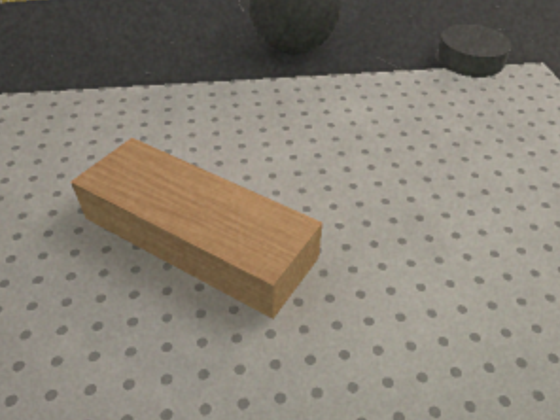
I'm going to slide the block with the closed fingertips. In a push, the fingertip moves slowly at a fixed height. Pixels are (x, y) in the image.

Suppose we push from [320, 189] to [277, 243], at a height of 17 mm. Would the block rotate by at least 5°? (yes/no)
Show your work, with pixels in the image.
In the image, it goes mostly down.
The center of mass is at [196, 220]. Projected to the push's height, it's at [194, 211].
The push's line passes right of the center of mass.
Pushing down, right of the center of mass, turns it clockwise.
Answer: yes
